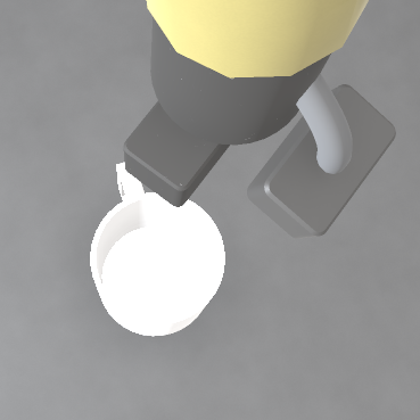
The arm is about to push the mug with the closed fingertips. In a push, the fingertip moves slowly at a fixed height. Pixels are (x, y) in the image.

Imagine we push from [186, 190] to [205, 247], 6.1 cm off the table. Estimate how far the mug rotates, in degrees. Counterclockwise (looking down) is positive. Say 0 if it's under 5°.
-33
